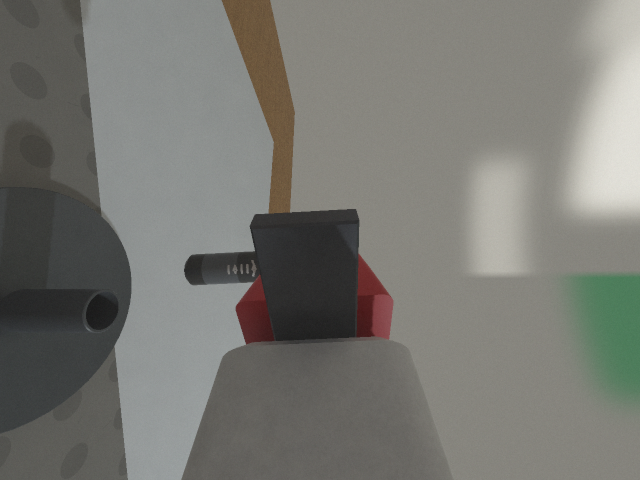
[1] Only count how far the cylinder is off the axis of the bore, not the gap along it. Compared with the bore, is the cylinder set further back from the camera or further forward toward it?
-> Further back

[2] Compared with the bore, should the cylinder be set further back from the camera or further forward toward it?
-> Further forward

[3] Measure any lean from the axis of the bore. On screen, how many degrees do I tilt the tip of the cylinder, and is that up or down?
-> 3°, up

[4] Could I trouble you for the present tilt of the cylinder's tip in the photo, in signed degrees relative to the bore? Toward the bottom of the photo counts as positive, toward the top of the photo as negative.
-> +3°

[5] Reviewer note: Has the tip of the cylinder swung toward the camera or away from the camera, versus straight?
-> The tip has swung 3° toward the camera.

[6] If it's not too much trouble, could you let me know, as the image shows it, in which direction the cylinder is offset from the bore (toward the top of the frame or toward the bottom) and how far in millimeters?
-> Toward the top of the frame, 20.7 mm

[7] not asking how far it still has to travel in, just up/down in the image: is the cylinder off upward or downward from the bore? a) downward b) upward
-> b
